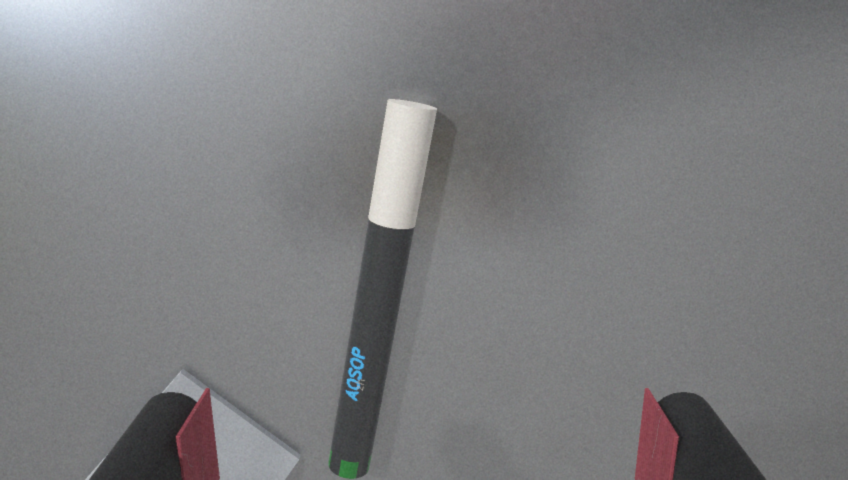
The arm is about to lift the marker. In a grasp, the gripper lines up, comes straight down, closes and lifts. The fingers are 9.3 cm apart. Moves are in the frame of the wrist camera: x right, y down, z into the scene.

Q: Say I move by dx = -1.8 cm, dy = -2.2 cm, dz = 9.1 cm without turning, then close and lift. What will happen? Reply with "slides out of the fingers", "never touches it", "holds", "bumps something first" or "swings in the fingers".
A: holds

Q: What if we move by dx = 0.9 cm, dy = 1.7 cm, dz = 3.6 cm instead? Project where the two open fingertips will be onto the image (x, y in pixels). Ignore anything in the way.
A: (289, 455) and (629, 455)

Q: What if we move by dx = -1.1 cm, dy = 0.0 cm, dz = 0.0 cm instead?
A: (164, 433) and (588, 434)

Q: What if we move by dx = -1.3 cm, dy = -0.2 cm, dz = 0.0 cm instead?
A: (157, 422) and (581, 423)

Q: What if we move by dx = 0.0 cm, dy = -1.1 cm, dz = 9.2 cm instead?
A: (296, 326) and (555, 326)
